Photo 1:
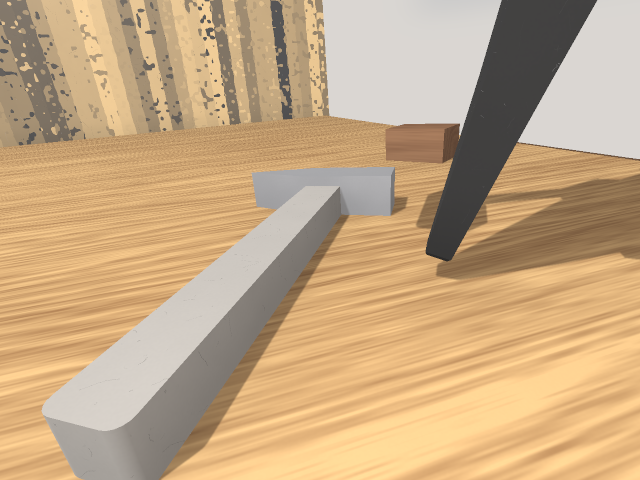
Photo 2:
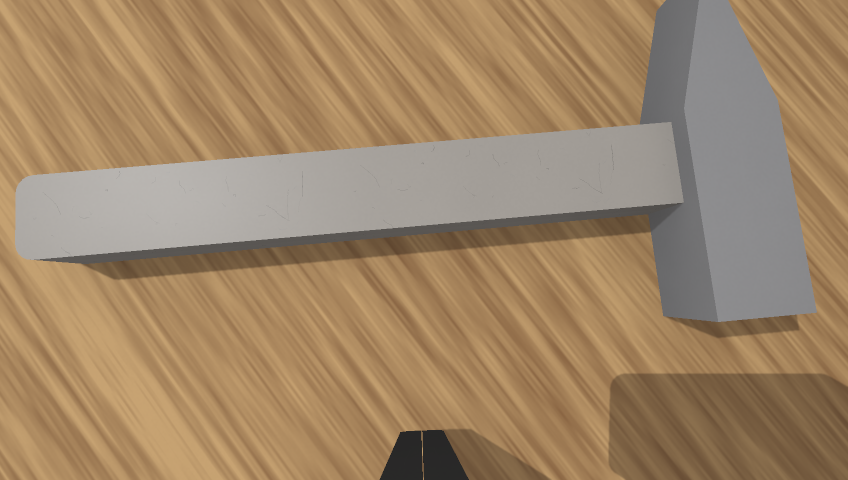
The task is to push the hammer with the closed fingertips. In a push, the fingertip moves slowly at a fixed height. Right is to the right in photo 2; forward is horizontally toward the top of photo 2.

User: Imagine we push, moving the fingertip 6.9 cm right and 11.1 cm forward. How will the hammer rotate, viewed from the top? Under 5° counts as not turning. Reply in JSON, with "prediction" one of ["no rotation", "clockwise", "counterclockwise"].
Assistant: {"prediction": "clockwise"}

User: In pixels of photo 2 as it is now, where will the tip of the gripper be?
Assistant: (660, 42)

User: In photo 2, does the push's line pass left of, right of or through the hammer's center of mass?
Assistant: Left of it

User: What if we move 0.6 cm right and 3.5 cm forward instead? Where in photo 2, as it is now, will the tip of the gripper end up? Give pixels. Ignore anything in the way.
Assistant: (446, 306)
